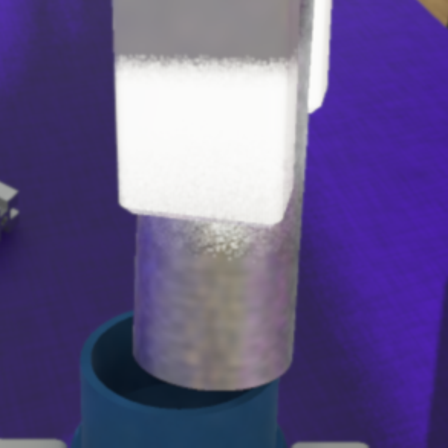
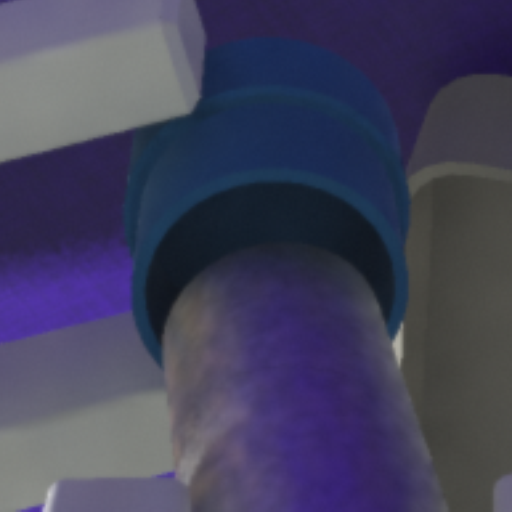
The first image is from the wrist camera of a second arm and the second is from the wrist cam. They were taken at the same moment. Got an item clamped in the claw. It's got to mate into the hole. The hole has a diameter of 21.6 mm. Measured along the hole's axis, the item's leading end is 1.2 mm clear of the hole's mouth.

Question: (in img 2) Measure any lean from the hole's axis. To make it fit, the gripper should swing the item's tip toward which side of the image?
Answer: Right

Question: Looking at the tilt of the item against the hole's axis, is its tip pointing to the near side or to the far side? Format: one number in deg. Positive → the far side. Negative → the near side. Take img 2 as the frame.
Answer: -0.2

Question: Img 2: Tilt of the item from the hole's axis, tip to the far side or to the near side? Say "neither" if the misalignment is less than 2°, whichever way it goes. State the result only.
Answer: neither

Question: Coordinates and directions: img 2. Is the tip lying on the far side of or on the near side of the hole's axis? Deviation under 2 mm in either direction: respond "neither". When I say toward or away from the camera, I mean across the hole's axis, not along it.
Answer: far side
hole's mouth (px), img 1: (180, 354)
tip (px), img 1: (212, 349)
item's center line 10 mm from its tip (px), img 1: (216, 271)
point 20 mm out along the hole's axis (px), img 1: (182, 201)
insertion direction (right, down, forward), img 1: [-0.02, 0.96, 0.27]
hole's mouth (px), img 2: (270, 292)
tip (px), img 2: (273, 339)
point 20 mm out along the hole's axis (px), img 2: (276, 442)
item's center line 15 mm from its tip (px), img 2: (298, 451)
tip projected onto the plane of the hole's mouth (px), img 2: (273, 331)
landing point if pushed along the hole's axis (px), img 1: (212, 358)

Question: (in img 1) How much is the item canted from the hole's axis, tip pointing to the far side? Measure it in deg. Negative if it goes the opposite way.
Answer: -5.9
